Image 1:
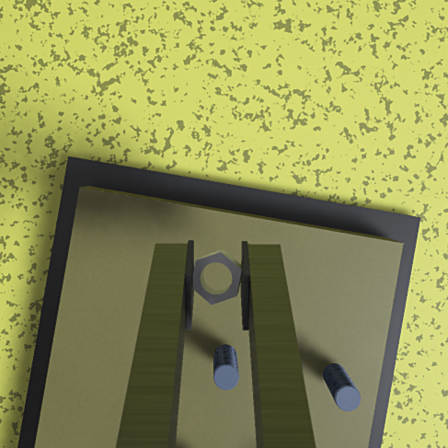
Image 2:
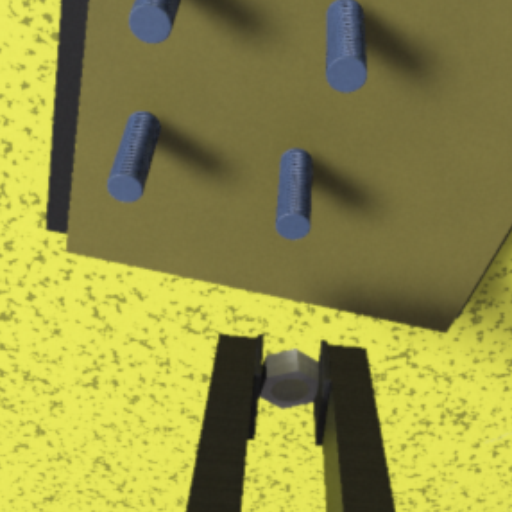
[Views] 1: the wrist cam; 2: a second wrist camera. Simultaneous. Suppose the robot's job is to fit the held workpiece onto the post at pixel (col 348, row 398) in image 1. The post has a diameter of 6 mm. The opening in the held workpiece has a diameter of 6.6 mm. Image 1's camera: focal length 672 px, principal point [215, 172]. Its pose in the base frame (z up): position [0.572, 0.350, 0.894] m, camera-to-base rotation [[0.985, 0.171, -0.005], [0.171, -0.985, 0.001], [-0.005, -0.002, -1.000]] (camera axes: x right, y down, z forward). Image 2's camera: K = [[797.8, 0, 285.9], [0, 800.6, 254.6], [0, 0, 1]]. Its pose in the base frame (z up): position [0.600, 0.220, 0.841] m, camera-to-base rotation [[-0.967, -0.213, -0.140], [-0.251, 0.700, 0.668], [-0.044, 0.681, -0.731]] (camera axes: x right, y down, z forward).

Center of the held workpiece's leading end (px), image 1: [218, 274]
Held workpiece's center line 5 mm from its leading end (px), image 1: [216, 278]
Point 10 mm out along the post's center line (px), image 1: [357, 414]
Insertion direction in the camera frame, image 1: [0.00, 0.00, 1.00]
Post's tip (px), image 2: [124, 189]
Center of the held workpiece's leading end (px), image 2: [288, 367]
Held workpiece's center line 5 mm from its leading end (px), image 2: [290, 390]
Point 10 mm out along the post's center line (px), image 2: [111, 230]
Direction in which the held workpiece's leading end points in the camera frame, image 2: [-0.06, -0.69, 0.73]
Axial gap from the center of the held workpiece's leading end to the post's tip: 0.0094 m
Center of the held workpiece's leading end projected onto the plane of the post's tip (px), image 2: [290, 327]
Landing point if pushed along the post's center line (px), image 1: [218, 268]
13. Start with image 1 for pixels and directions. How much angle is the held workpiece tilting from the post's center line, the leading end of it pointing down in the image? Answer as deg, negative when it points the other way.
0
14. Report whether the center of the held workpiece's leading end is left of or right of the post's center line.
Left
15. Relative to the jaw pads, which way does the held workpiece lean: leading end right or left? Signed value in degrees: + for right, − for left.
6
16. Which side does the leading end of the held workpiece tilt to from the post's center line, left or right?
Right
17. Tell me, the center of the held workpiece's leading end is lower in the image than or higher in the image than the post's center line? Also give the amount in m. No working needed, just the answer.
0.0294 m higher
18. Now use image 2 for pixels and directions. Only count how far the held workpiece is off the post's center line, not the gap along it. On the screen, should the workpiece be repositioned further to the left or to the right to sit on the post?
It should be repositioned further to the left.
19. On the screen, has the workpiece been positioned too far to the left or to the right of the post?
It has been positioned too far to the right.
